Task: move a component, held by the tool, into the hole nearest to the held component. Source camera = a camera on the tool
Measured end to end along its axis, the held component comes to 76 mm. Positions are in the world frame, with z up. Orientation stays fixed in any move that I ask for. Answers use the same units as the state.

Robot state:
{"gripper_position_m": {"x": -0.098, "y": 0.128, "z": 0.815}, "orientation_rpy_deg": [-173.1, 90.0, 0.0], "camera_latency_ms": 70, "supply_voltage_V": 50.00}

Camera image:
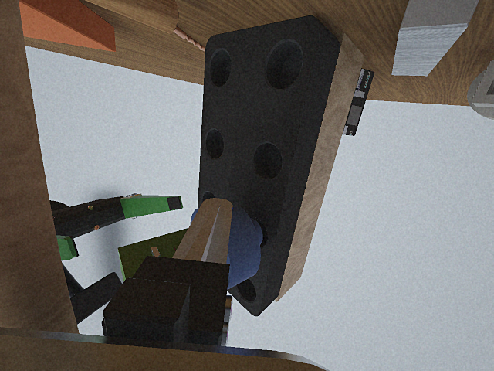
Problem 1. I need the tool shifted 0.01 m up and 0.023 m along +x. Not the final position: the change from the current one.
{"x": 0.023, "y": 0.000, "z": 0.010}
